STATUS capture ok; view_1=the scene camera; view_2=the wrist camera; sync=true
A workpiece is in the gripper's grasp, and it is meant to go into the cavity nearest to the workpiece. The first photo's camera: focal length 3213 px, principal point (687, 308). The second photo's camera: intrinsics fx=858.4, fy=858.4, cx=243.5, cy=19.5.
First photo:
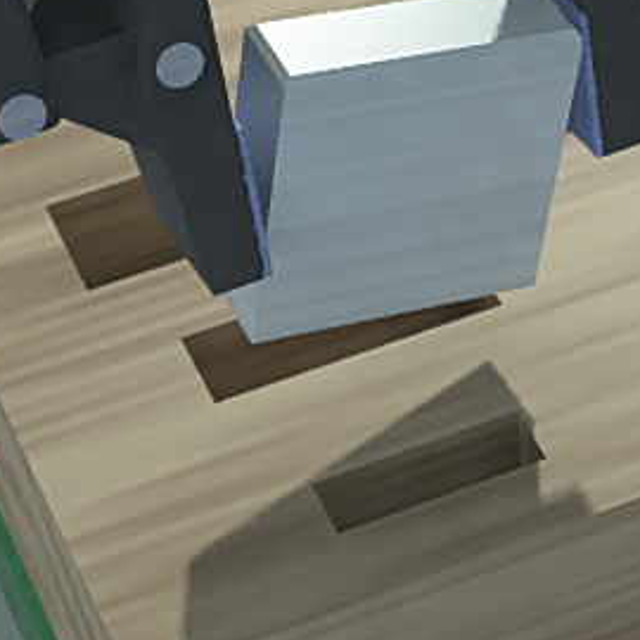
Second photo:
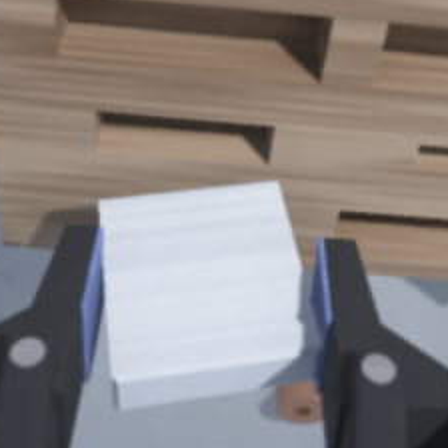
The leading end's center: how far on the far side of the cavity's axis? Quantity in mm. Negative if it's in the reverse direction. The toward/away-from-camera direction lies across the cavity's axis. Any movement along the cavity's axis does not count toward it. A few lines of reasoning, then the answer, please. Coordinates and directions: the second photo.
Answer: The second photo: leading end at (188, 204), cavity at (184, 139)
The first photo: leading end at (375, 289), cavity at (342, 321)
Let g be the gap along the axis, d the offset away from the second photo's camera, and s the offset to the right in the second photo
s ≈ 2.0 mm
In the second photo it looks 11.6 mm out along the axis: 0.73 g + 0.69 d - 0.01 s = 11.6
In the first photo it looks 2.8 mm out along the axis: 0.71 g - 0.68 d + 0.19 s = 2.8
Solving: g = 9.7 mm, d = 6.6 mm
=> 6.6
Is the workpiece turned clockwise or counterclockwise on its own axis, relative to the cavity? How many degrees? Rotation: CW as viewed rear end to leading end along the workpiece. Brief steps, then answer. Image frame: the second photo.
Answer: Across its leading end, its midline runs from (104, 214) to (270, 195)
Matched to the cavity, that would run from (104, 211) to (269, 197)
So it's rolled about 2° counterclockwise
=> counterclockwise, 2°
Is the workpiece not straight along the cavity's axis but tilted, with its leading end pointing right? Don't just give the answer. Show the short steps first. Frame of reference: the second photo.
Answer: Leading end at (188, 204)
30 mm back along its center line: (215, 359)
If it were straight, that would be at (174, 359)
The difference has a component of 40.7 px right
At about 6.49 px/mm, that's 40.7 / 6.49 = 6.3 mm
Its rear end leans asin(6.3 / 30) = 12° that way, so its leading end points left
=> no
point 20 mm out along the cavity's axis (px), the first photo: (325, 182)
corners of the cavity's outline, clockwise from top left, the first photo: (180, 338), (463, 242), (502, 304), (214, 403)
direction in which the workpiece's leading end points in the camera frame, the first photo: [-0.18, 0.75, 0.63]
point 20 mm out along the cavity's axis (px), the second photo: (174, 226)
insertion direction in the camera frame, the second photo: [0.02, -0.62, 0.78]
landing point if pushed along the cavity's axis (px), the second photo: (192, 164)
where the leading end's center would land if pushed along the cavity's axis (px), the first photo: (382, 355)
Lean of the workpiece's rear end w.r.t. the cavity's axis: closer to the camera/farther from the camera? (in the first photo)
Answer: farther
